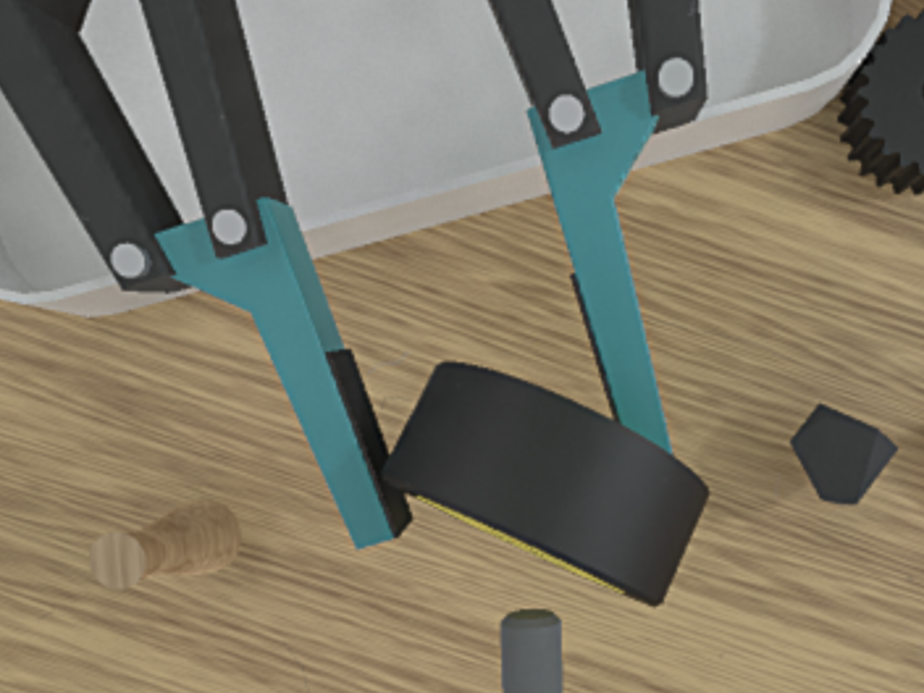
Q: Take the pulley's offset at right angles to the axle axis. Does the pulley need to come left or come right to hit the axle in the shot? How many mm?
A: Right, 1.3 mm
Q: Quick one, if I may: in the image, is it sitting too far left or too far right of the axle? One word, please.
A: left
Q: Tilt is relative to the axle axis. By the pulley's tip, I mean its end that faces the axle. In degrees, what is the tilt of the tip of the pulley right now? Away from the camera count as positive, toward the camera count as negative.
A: -9.8°
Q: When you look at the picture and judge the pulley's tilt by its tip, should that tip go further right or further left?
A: The tip should go further right.
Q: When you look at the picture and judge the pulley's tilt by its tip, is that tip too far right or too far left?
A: The tip is too far left.
